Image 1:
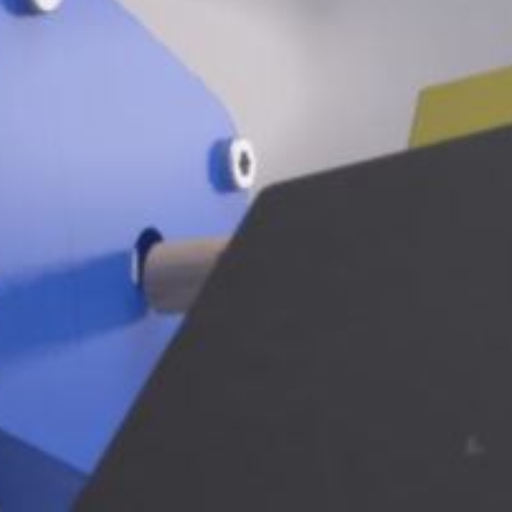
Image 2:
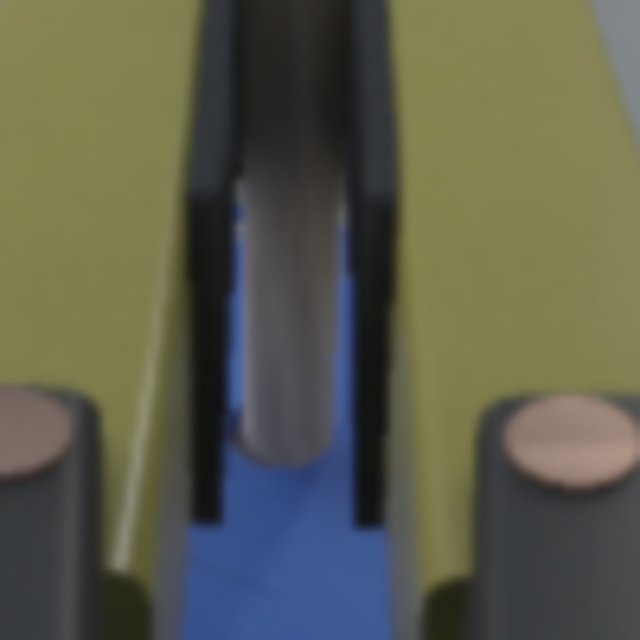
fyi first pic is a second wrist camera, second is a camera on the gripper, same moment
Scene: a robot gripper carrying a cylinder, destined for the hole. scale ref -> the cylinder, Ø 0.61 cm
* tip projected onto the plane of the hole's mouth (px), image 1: (150, 280)

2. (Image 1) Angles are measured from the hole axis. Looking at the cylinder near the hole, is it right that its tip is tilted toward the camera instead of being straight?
No
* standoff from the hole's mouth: 0.0012 m
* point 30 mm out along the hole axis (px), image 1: (484, 237)

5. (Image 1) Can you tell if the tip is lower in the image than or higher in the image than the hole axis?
lower

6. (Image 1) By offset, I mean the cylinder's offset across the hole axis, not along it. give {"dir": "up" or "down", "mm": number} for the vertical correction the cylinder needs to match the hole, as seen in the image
{"dir": "up", "mm": 1.3}
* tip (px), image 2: (289, 429)
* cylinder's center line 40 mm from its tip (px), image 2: (295, 34)
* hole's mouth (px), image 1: (150, 264)
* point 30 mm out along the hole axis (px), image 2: (303, 135)
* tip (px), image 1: (163, 279)
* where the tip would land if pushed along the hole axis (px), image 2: (288, 440)

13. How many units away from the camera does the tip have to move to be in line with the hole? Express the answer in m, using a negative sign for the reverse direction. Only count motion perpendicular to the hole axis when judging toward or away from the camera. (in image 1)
0.0001

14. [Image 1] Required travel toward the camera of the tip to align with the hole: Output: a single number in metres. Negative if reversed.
-0.0001
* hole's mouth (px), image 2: (272, 431)

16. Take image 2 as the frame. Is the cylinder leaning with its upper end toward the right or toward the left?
Its upper end is leaning toward the left.
